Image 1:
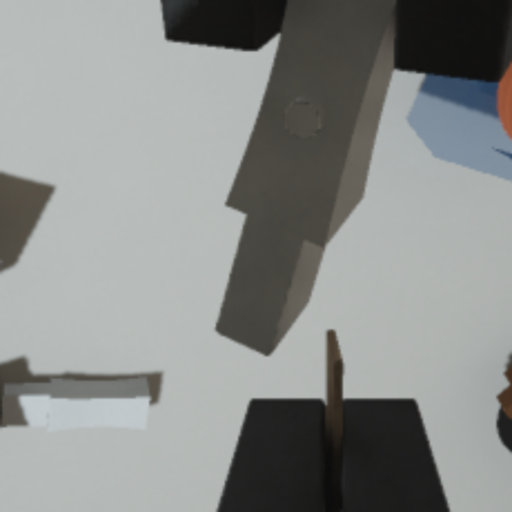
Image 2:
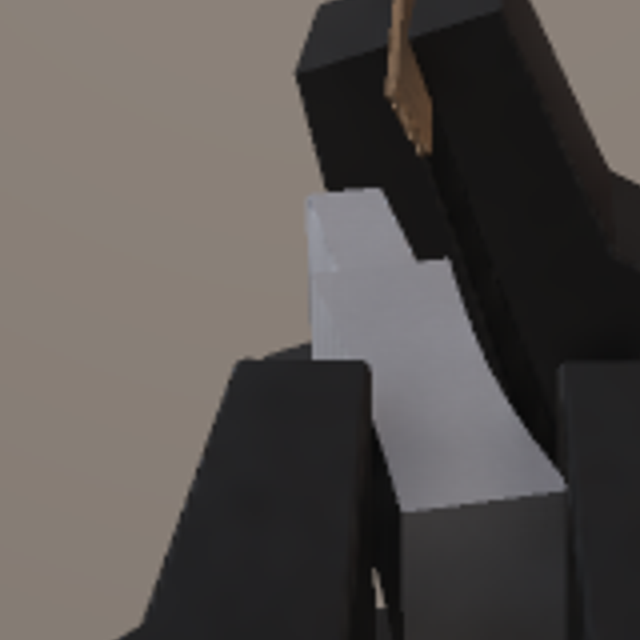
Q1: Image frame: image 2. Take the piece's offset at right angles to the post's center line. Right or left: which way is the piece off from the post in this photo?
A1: It's off to the left.
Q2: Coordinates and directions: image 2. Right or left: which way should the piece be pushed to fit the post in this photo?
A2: It should be pushed to the right.
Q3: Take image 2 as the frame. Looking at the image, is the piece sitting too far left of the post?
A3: Yes
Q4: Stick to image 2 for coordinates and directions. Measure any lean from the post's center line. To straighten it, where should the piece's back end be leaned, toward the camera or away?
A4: It should be leaned away from the camera.
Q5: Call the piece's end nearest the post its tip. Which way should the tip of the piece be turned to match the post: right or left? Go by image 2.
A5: Right
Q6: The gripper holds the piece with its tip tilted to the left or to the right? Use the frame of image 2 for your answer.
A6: The tip is tilted to the left.
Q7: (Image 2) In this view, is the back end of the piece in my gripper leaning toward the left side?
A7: No
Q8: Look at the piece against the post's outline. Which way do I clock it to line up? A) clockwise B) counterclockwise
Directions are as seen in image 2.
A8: B
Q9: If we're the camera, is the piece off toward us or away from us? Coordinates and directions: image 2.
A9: away from us
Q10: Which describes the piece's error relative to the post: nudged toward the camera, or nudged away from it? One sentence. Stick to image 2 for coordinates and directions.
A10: It's nudged away from the camera.
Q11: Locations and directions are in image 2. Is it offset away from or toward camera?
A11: Away
